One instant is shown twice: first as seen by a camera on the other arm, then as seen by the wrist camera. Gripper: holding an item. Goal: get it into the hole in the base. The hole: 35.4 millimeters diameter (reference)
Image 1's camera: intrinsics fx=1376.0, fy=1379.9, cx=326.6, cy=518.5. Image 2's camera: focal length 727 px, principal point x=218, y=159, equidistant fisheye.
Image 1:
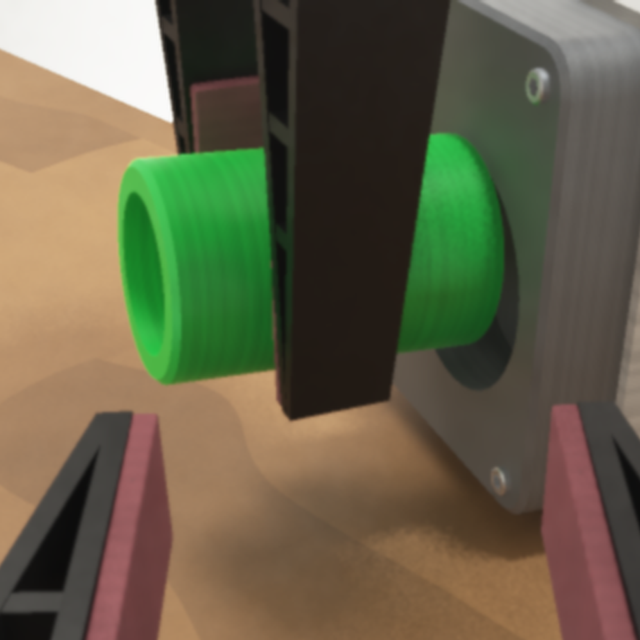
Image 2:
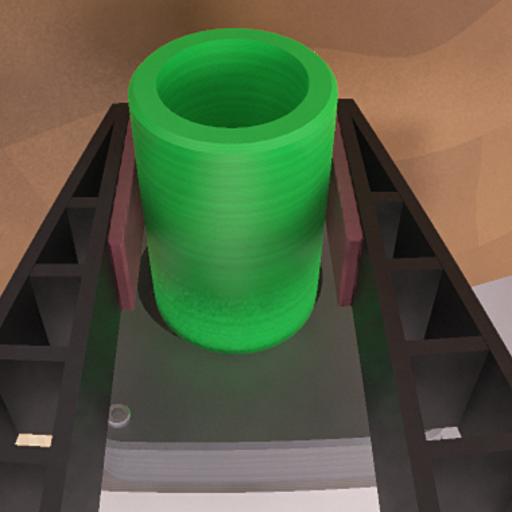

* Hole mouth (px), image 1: x=461, y=270
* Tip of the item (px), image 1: x=455, y=240
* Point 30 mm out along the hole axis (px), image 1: x=266, y=300
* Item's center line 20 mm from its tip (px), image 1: x=325, y=254
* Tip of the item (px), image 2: x=235, y=286
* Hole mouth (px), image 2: x=229, y=272
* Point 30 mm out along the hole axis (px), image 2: x=226, y=147
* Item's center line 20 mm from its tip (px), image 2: x=234, y=210
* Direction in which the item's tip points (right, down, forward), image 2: [0.03, 0.75, 0.66]
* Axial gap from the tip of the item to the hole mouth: 0.7 mm
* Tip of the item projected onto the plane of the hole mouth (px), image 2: x=235, y=289
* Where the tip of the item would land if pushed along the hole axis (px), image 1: x=459, y=239
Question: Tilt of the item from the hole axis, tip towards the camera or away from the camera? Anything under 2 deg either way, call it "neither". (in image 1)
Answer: neither
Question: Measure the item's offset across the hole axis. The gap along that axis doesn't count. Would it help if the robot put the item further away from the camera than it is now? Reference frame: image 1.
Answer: Yes
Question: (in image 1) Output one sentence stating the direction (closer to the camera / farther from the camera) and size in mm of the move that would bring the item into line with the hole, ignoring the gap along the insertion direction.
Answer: Move it 0.8 mm farther from the camera.
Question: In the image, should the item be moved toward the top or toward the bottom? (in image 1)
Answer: Bottom
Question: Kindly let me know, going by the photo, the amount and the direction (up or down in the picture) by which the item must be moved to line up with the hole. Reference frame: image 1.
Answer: Down, 4.3 mm
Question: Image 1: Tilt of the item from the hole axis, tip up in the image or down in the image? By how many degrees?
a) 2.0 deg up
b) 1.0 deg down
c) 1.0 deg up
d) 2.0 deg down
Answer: d
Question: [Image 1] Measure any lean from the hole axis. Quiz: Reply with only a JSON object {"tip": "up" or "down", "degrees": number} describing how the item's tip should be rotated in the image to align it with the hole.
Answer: {"tip": "up", "degrees": 2.0}
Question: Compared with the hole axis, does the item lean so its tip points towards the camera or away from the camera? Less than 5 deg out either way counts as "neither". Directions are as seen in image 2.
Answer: neither
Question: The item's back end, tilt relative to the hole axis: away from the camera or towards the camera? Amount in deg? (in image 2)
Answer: 2.2 deg towards
